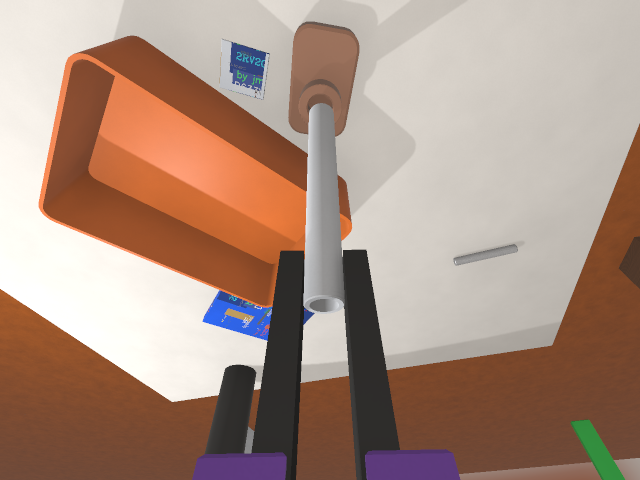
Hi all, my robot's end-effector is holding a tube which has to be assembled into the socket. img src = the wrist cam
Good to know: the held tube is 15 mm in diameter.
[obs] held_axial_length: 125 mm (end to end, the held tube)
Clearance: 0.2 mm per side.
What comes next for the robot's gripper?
Tilt the tube's rear end 11.7 deg toward the camera, pivoting on its tip. Shift the tube 0.5 mm left and 1.0 mm toward the camera. Then push it straight in.
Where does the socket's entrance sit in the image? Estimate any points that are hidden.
[320, 108]
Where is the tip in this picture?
[321, 115]
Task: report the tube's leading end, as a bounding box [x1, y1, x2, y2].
[308, 103, 333, 126]
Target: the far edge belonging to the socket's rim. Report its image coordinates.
[320, 120]
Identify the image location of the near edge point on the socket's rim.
[320, 95]
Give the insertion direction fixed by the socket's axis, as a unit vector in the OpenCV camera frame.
[-0.02, -0.66, 0.75]
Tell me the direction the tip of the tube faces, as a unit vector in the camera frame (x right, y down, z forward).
[-0.02, -0.80, 0.60]
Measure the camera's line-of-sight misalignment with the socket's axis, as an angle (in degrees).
17.6
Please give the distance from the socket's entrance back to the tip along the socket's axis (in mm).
9.5
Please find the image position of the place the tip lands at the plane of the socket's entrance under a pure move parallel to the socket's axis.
[321, 109]
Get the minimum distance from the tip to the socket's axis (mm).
1.1
